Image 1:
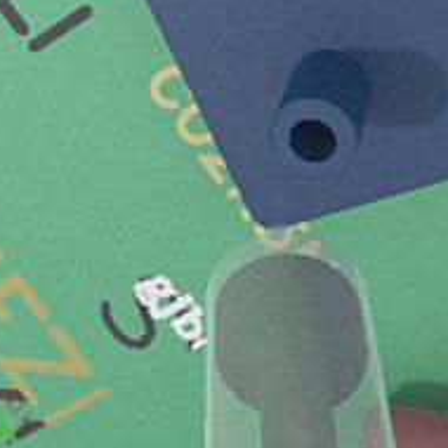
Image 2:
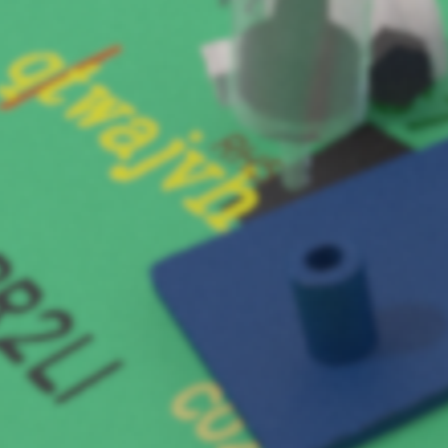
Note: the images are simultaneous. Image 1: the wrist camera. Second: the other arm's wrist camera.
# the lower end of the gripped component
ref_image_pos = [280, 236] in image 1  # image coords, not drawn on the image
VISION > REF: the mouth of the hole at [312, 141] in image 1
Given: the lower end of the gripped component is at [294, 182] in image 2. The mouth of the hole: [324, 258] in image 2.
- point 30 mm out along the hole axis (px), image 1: [270, 270]
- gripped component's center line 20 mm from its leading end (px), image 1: [290, 347]
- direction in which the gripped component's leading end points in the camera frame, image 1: [0.08, -0.30, 0.95]
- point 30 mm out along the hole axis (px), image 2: [284, 79]
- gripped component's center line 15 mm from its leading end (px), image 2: [298, 87]
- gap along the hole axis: 16.6 mm
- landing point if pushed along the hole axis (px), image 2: [316, 276]
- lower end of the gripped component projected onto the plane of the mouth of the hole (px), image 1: [303, 168]

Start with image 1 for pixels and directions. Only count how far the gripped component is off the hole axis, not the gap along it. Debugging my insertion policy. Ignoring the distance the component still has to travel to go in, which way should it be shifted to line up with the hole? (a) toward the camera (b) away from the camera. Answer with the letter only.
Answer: a

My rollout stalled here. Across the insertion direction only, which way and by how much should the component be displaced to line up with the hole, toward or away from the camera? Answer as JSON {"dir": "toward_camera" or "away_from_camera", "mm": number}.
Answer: {"dir": "toward_camera", "mm": 4.0}

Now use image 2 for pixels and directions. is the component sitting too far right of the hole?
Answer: no
